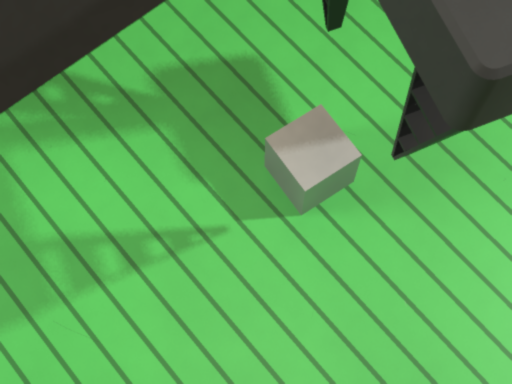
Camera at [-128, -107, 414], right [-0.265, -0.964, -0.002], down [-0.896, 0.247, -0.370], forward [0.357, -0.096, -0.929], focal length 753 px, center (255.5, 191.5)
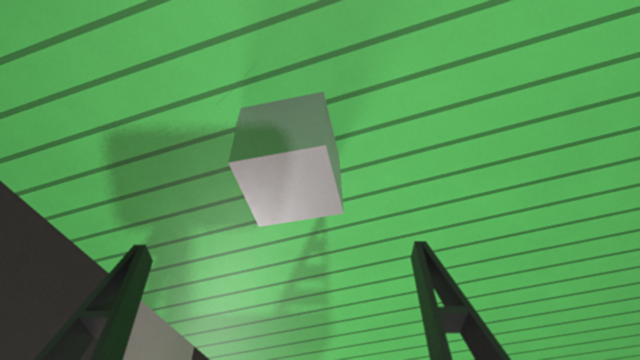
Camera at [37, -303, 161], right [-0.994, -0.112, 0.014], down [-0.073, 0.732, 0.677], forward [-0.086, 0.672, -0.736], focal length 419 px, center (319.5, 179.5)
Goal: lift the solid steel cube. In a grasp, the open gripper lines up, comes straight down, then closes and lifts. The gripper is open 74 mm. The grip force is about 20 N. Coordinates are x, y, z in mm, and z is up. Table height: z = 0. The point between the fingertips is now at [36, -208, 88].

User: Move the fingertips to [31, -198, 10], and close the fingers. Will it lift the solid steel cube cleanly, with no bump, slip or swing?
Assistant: Yes.

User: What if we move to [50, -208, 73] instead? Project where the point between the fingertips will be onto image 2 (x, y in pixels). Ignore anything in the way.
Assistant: [236, 210]

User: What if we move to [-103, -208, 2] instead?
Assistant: [591, 118]

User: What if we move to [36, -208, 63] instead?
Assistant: [285, 188]

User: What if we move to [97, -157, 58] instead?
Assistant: [127, 261]

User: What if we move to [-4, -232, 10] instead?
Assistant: [398, 56]

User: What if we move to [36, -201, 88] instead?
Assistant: [280, 265]
